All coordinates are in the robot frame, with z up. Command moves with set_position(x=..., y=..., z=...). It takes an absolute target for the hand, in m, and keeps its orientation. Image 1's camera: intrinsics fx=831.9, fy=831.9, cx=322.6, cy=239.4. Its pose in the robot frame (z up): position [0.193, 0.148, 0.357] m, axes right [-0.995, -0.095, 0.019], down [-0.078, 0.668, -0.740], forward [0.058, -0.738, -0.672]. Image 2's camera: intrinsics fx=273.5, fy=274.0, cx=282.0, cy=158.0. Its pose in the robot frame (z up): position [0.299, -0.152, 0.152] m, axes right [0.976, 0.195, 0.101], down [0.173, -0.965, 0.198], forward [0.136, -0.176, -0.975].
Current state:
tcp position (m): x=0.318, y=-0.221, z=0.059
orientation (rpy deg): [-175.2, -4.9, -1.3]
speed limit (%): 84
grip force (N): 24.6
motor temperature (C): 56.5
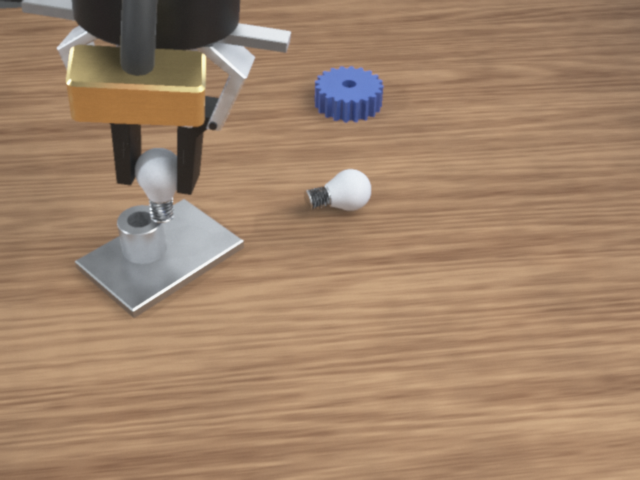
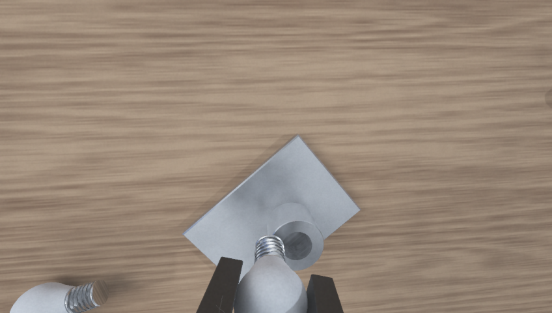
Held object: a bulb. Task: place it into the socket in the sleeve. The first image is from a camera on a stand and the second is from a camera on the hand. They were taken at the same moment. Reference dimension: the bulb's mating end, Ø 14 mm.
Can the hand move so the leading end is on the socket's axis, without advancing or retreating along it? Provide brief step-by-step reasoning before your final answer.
Now at x=0.318, y=-0.221, z=0.059
Move by x=0.014, y=0.000, z=0.000
x: 0.318 + 0.014 = 0.332
y: -0.221 + 0.000 = -0.221
z: 0.059 + 0.000 = 0.059
Answer: set_position(x=0.332, y=-0.221, z=0.059)
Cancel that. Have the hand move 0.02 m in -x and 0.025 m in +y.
set_position(x=0.298, y=-0.196, z=0.059)
